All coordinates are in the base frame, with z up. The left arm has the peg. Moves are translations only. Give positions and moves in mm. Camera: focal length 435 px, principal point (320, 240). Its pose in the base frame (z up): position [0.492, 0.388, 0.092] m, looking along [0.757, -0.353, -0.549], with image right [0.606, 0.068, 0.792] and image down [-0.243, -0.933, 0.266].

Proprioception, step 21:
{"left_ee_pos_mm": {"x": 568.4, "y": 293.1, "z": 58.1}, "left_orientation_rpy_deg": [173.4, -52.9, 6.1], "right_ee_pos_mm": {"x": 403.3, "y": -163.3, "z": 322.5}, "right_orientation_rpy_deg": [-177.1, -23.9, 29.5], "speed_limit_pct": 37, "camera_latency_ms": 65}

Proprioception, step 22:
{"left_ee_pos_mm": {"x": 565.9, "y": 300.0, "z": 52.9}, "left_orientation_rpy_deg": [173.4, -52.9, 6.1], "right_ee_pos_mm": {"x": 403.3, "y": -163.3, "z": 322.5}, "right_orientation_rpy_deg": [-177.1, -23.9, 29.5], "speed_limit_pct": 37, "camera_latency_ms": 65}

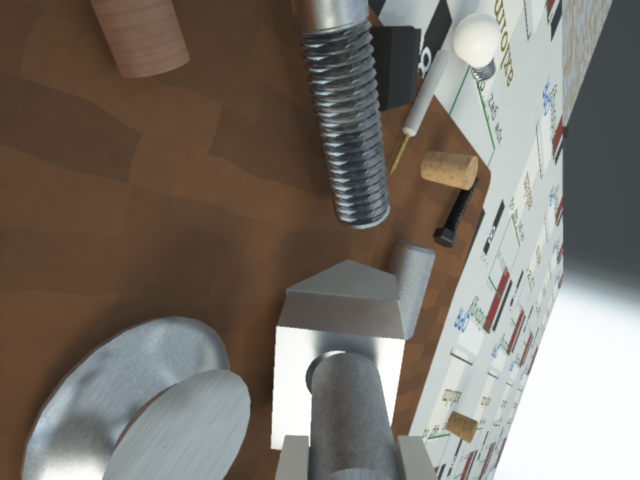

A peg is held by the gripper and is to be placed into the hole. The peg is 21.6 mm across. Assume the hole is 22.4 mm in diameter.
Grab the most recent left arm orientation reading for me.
[173.4, -52.9, 6.1]

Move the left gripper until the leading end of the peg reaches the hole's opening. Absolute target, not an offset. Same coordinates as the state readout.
{"x": 566.2, "y": 297.4, "z": 50.3}

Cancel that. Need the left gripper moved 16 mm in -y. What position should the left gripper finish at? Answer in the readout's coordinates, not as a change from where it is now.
{"x": 565.9, "y": 284.0, "z": 52.9}
